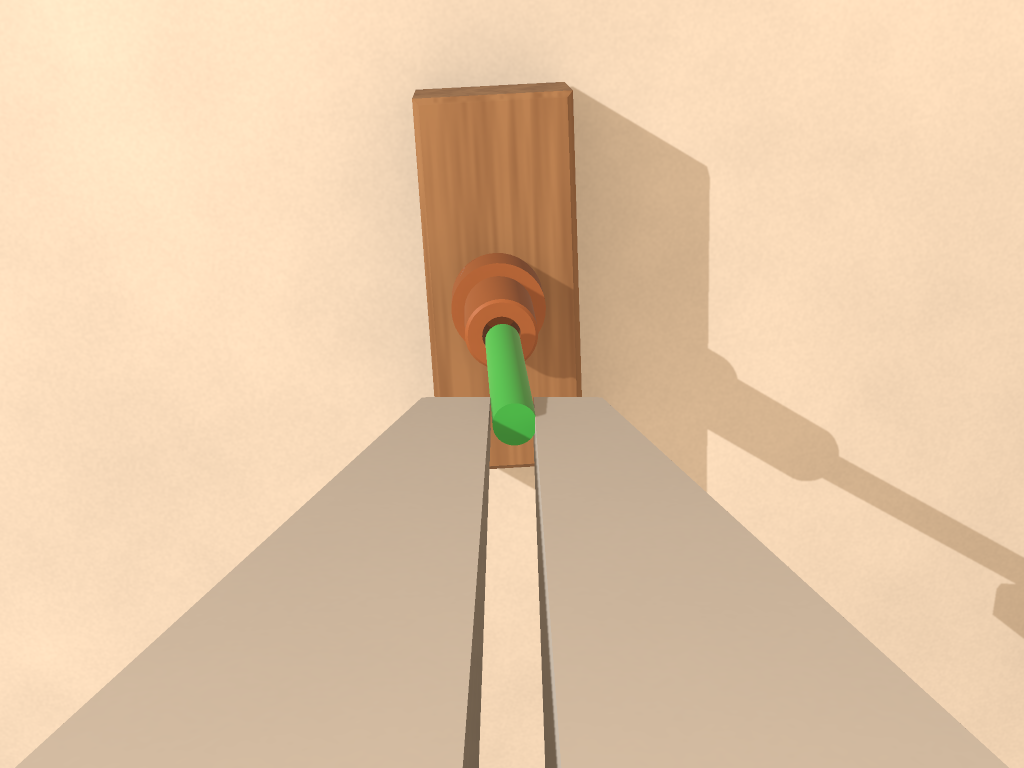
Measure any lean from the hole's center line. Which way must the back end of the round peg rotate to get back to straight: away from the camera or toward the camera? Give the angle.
Away from the camera, 3°
